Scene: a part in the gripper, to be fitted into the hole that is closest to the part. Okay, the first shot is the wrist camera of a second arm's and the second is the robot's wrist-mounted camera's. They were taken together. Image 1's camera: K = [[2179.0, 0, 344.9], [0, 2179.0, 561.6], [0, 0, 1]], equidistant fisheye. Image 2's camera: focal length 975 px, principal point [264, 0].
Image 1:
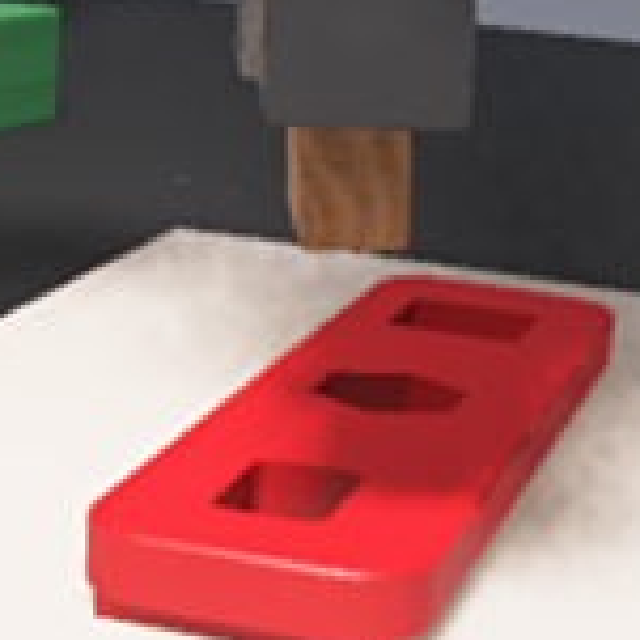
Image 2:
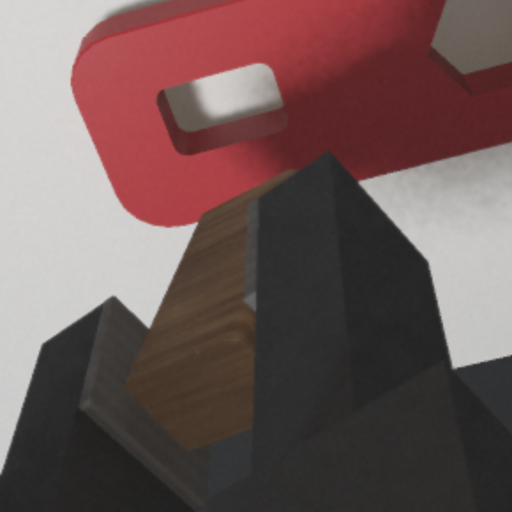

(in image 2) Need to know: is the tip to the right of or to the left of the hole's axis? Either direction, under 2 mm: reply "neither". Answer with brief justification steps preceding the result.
Tip at [271, 222], hole at [222, 110]
Gap along the axis ≈ 30.1 mm
Pushed straight in, it lands at [267, 109]
Its miss has a component of 45.2 px to the right
Scale that way ≈ 6.13 px/mm
Offset = 45.2 / 6.13 = 7.4 mm
Final answer: right
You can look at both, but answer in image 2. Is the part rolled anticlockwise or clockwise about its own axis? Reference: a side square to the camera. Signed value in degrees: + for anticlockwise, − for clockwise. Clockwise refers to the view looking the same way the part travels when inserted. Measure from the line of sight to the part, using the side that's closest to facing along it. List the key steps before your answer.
Across its tip, its midline runs from [244, 191] to [298, 253]
Square to the camera, that would run from [230, 207] to [312, 238]
So it's rolled about 36° clockwise
Final answer: -36
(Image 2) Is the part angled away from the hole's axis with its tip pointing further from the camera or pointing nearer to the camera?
nearer
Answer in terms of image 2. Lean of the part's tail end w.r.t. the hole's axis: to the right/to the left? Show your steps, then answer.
Tip at [271, 222]
20 mm back along its center line: [231, 333]
If it were straight, that would be at [275, 328]
The difference has a component of 43.6 px to the left
At about 8.55 px/mm, that's 43.6 / 8.55 = 5.1 mm
Its tail end leans asin(5.1 / 20) = 15° that way, so its tip points to the right
Final answer: left
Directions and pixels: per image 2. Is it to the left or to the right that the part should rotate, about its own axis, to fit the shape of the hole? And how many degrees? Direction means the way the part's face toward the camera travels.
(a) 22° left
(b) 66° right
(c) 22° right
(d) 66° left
c
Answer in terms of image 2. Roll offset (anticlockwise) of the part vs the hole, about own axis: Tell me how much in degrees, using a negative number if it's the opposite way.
22
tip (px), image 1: [347, 214]
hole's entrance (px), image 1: [289, 490]
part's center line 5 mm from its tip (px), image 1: [347, 173]
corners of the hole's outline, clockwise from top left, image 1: [203, 506], [258, 456], [370, 475], [322, 526]
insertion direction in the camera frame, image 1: [-0.08, 0.94, 0.34]
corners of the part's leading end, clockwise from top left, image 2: [195, 216], [296, 165], [351, 229], [248, 275]
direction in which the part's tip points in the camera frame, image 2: [0.24, -0.46, 0.86]
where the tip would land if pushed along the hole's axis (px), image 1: [324, 475]
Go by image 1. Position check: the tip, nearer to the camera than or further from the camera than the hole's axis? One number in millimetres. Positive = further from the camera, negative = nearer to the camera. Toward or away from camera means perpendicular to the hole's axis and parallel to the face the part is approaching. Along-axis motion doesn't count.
6.3
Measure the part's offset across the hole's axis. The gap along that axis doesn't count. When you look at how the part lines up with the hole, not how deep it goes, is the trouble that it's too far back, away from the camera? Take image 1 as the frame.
Yes
